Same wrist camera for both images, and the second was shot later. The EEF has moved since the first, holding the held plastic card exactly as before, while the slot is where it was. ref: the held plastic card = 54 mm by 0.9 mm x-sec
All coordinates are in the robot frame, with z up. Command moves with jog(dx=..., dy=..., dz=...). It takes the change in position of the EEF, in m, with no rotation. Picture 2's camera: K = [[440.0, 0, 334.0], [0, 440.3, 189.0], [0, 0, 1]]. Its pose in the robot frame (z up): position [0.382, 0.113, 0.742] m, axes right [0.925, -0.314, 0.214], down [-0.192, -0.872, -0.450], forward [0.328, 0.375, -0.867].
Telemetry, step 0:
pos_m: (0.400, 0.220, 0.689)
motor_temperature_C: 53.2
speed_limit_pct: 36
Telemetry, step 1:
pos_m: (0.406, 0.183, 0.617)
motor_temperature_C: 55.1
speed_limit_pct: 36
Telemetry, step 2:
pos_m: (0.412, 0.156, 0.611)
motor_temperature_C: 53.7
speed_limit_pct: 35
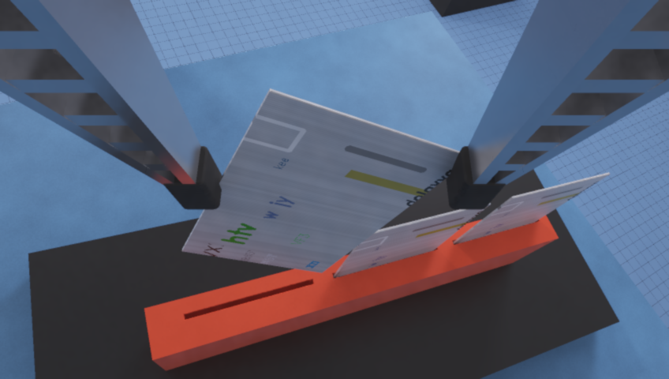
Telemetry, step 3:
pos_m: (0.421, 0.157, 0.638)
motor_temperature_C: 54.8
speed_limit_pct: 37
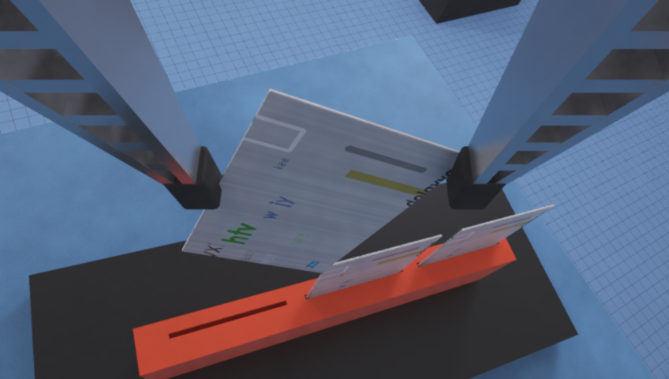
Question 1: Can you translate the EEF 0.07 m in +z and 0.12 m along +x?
jog(dx=0.120, dy=0.000, dz=0.070)

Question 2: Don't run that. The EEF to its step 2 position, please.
jog(dx=-0.009, dy=-0.001, dz=-0.027)

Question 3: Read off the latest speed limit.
37%
